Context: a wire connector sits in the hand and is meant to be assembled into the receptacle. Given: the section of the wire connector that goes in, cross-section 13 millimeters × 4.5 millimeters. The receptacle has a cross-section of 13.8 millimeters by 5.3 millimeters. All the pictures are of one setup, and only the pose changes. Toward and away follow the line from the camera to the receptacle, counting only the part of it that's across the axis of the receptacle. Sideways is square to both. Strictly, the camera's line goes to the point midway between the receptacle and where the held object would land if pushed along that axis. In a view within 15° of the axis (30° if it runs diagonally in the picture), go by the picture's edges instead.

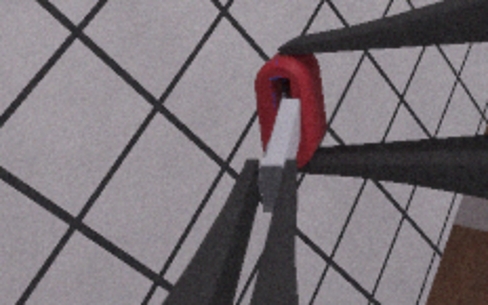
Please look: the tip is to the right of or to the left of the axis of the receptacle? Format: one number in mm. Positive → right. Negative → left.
3.8

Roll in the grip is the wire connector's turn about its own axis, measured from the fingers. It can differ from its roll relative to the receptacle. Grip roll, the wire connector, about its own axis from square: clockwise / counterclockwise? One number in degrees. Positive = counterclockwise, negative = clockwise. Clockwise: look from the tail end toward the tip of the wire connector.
-1

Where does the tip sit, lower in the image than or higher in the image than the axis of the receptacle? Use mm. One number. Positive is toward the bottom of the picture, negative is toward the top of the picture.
1.6

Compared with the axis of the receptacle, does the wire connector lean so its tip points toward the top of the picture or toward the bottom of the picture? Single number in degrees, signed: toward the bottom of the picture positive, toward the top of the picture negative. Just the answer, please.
-22

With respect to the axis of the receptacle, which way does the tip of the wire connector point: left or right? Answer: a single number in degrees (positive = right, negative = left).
-4

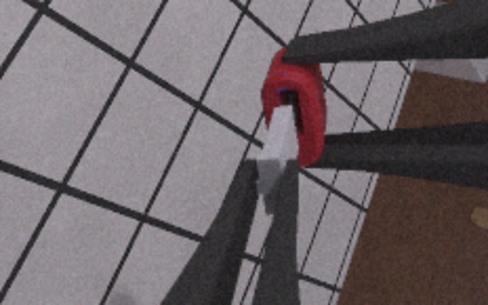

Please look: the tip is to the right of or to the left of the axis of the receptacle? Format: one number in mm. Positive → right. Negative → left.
-0.2

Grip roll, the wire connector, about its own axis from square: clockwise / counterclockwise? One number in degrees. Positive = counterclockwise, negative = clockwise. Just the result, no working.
8

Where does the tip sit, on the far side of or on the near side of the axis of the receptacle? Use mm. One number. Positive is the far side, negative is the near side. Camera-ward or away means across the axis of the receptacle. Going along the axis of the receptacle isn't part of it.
0.3

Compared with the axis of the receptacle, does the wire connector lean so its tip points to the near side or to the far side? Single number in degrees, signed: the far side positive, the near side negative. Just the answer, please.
0

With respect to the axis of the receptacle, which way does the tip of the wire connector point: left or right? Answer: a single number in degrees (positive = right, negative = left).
0

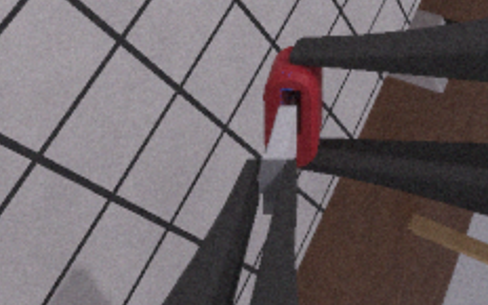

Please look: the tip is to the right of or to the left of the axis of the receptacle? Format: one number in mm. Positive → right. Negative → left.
0.0

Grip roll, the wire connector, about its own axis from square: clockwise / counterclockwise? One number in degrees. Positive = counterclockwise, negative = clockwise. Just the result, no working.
0

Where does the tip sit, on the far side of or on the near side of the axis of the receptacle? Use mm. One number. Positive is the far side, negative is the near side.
0.0

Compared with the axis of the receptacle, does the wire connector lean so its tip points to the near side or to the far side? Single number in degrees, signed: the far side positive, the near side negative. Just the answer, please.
0

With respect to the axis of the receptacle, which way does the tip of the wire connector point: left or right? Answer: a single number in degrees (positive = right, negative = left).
0

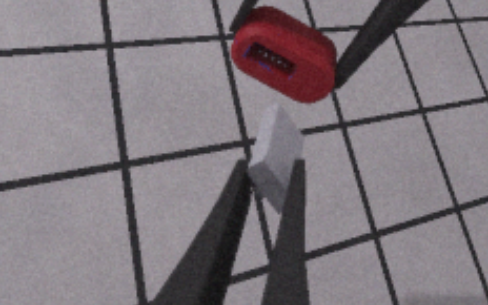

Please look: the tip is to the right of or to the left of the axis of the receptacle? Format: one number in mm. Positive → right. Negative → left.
7.5

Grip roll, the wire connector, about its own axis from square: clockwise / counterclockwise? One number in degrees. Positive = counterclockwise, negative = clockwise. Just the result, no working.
30

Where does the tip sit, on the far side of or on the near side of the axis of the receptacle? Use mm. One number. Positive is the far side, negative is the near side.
11.5

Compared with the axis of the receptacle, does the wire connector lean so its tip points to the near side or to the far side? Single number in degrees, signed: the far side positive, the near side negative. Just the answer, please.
-6

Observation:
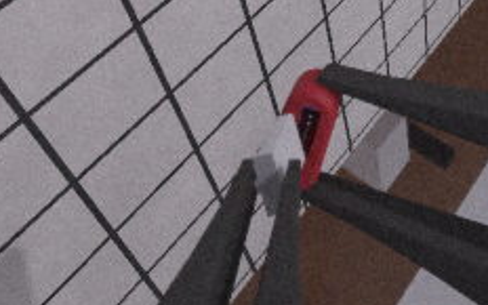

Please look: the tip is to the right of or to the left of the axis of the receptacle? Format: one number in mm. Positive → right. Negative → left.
-3.0

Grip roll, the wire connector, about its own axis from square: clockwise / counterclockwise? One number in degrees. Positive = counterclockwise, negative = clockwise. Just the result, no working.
15

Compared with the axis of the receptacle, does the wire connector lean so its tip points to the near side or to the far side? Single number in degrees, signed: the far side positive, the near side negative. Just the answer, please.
1

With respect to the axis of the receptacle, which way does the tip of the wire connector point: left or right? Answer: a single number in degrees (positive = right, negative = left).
1

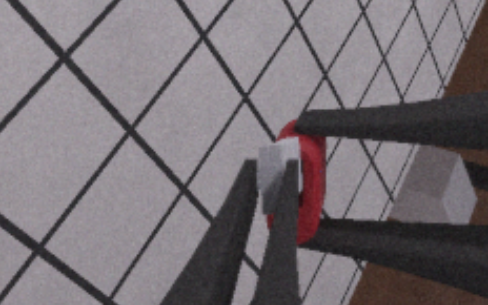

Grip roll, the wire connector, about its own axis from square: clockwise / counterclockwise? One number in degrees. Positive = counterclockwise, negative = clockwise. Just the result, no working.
7

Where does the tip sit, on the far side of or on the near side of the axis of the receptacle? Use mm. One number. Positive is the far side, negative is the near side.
-9.4

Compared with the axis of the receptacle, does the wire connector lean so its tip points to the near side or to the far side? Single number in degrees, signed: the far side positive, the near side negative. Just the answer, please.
15

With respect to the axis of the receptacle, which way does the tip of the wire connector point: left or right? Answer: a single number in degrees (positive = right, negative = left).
8

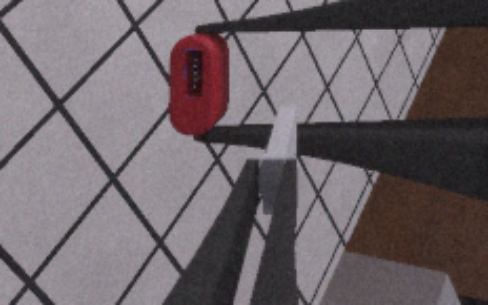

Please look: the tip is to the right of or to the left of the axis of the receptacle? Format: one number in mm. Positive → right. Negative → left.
32.9

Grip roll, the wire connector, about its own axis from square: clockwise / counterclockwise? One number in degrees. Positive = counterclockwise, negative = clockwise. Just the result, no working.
0

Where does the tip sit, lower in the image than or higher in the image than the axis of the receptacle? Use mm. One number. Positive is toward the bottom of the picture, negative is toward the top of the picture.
9.7

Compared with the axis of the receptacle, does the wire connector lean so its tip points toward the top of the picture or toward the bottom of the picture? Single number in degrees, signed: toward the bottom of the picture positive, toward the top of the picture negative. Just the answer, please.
-22
